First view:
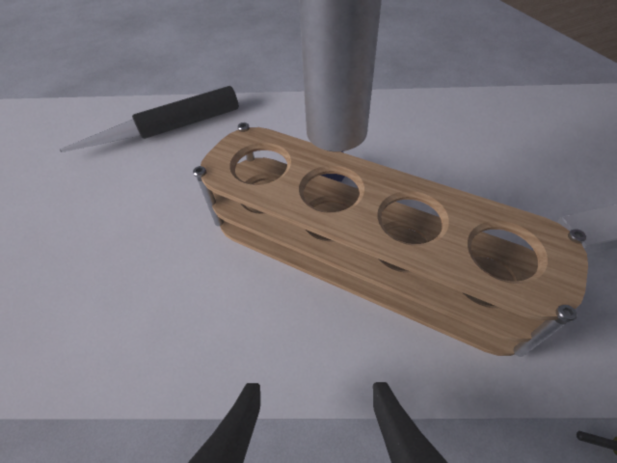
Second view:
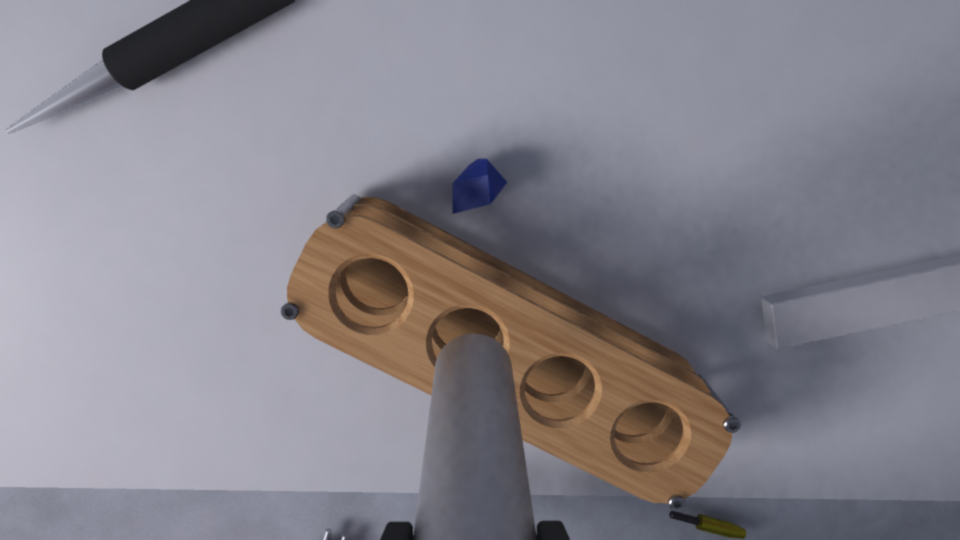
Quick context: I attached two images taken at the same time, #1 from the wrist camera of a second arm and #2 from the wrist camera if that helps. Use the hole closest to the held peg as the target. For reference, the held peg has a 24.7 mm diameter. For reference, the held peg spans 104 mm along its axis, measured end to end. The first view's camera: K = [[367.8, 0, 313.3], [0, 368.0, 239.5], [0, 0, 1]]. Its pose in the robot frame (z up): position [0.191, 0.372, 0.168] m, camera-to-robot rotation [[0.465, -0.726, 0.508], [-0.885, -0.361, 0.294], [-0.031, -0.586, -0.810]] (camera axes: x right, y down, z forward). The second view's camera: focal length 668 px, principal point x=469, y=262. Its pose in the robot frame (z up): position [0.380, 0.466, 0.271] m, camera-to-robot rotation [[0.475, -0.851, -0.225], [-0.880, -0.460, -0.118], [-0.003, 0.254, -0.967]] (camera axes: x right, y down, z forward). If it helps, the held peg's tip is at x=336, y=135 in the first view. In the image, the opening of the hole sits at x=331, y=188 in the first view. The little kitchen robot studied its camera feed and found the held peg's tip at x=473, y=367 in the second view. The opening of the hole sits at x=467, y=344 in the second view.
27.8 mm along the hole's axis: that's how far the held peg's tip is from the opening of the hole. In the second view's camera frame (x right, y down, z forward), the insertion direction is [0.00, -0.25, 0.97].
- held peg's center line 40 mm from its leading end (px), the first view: x=339, y=33
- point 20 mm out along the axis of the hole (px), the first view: x=331, y=154
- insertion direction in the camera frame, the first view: [0.03, 0.59, 0.81]
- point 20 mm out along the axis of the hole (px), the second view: x=467, y=366
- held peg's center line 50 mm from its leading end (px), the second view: x=474, y=448
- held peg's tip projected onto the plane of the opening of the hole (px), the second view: x=473, y=336
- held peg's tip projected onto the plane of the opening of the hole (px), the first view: x=335, y=183
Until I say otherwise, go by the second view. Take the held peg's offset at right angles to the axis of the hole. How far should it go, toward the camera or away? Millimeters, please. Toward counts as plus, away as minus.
-3.1 mm
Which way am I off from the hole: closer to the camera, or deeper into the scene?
Closer to the camera.
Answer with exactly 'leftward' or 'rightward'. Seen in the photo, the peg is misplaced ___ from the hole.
rightward
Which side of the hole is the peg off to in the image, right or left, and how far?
Right, 2.0 mm
